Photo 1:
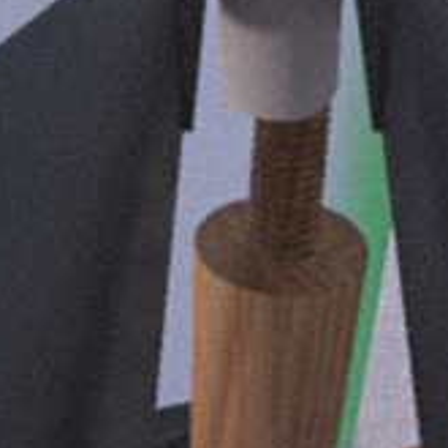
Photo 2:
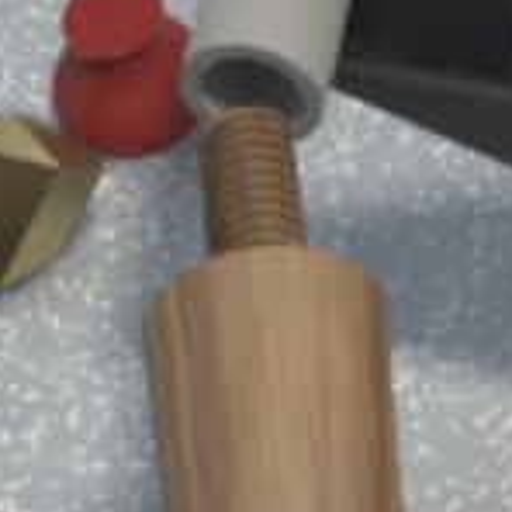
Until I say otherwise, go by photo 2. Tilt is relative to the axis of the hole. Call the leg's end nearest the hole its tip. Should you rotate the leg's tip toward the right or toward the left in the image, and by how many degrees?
Toward the right, 16°

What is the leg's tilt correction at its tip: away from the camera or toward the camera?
The tip needs 8° toward the camera.

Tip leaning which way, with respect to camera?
Away from the camera.

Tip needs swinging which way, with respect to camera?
Toward the camera.

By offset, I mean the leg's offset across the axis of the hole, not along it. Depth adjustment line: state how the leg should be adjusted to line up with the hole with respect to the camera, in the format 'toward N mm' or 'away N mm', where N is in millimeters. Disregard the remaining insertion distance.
toward 1.8 mm

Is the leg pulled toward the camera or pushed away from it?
pushed
